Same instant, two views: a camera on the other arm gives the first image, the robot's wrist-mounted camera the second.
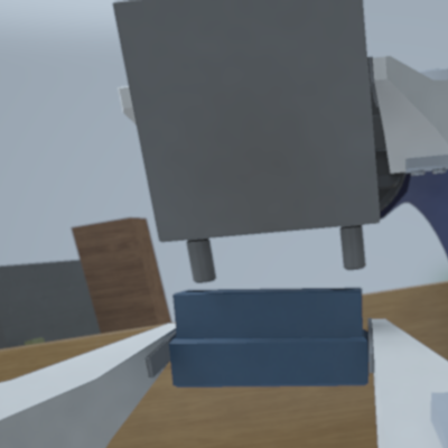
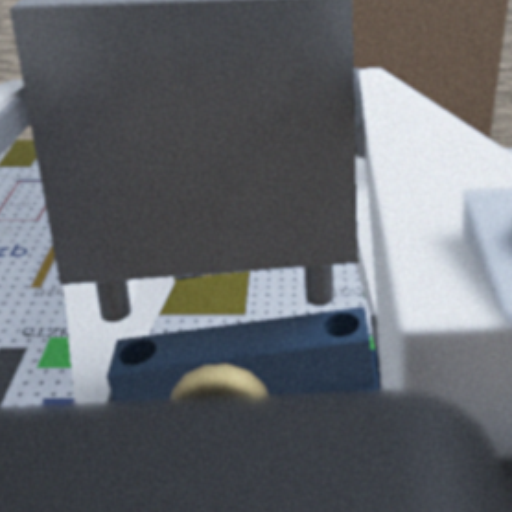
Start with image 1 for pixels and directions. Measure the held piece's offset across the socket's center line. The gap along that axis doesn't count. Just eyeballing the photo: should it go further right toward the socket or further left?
It should go further left.
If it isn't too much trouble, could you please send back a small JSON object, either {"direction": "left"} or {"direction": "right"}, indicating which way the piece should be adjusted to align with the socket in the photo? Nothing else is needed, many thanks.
{"direction": "left"}
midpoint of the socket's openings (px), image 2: (240, 338)
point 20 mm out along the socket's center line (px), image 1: (266, 209)
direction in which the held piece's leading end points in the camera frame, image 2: [0.02, 0.93, 0.35]
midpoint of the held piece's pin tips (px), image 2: (219, 307)
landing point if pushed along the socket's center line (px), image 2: (223, 325)
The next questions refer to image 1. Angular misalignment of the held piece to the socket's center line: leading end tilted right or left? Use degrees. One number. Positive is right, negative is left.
5
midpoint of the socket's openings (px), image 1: (270, 290)
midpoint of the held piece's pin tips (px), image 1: (279, 275)
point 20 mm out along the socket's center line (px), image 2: (223, 246)
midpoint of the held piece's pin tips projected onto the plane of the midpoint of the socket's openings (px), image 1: (280, 291)
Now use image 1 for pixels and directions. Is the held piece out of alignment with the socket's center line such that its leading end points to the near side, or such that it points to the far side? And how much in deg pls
3 degrees to the far side
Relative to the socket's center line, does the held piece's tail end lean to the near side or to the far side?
near side
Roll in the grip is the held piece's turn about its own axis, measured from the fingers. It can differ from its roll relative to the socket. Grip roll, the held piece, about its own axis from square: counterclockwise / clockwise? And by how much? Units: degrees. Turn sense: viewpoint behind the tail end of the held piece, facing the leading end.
4 degrees counterclockwise
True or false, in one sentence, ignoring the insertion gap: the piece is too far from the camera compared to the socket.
False, it is not too far from the camera.
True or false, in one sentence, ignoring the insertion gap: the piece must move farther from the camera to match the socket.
True, it must move farther from the camera.
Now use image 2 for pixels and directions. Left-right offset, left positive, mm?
2.6 mm
